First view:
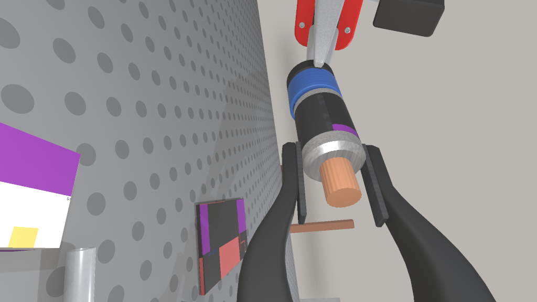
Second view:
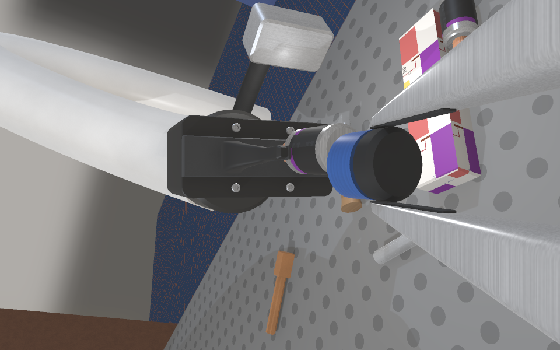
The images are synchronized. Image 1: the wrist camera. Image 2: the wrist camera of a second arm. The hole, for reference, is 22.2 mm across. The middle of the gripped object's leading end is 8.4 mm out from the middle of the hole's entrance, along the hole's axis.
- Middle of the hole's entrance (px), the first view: x=316, y=107
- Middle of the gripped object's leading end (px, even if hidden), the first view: x=317, y=107
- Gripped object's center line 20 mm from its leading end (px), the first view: x=327, y=139
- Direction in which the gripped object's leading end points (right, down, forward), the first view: [-0.03, -0.72, 0.70]
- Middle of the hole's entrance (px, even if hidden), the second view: x=353, y=165
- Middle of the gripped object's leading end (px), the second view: x=344, y=149
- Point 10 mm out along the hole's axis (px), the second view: x=338, y=166
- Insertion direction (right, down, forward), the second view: [0.45, 0.00, -0.89]
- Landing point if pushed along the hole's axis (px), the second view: x=357, y=147
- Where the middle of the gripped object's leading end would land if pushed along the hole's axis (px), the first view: x=315, y=95

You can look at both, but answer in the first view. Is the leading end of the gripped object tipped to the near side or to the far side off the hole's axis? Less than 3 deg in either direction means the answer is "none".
none

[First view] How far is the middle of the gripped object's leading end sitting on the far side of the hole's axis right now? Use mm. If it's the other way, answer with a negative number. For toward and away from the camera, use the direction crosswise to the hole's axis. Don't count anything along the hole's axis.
-7.0

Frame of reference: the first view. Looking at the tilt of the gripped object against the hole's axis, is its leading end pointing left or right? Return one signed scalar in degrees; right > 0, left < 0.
-1
